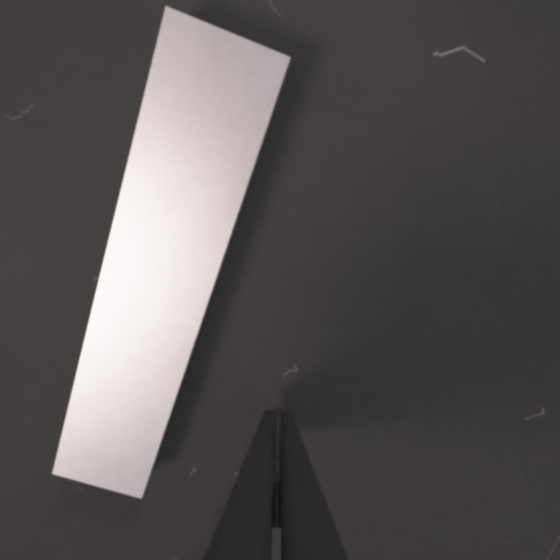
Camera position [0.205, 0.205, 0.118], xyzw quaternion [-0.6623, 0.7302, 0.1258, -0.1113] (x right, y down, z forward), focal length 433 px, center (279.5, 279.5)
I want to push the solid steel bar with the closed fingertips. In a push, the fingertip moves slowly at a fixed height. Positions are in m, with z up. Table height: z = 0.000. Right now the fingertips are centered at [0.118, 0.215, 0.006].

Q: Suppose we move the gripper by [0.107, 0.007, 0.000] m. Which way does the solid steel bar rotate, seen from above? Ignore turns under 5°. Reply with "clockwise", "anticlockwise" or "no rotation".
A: anticlockwise

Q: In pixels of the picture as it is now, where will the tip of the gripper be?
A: [199, 47]

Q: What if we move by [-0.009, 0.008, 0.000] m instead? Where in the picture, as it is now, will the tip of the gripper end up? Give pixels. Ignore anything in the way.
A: [256, 452]

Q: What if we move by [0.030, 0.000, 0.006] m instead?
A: [267, 352]

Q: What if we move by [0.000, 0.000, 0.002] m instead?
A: [277, 431]
